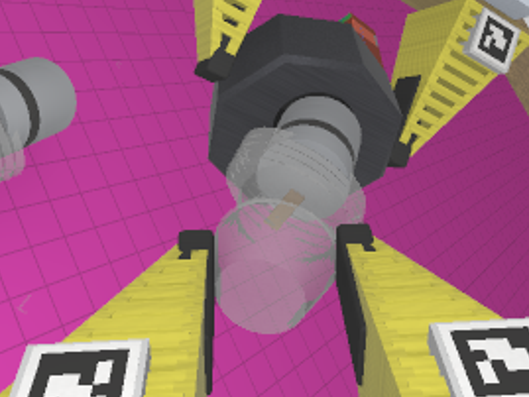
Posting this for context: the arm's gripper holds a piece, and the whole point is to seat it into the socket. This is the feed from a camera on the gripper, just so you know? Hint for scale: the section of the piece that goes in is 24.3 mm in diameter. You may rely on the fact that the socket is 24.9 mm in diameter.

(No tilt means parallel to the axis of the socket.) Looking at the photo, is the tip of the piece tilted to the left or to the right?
To the right.
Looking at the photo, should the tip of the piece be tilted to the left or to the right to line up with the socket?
To the left.
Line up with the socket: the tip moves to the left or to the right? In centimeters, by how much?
0.15 cm left
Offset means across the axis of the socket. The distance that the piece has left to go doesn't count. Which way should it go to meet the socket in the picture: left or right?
Left
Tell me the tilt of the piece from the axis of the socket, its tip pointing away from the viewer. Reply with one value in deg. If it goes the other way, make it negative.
11
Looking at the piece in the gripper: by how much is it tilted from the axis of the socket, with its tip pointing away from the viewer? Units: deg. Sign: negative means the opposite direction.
11
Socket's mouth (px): [314, 127]
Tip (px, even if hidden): [320, 132]
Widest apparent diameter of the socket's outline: 83 px
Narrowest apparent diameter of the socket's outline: 67 px
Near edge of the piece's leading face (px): [315, 96]
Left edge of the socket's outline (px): [273, 134]
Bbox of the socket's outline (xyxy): [273, 92, 355, 159]
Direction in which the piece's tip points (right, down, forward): [0.18, -0.40, 0.90]
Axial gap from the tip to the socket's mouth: 0.44 cm
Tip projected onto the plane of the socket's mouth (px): [318, 123]
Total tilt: 18 degrees
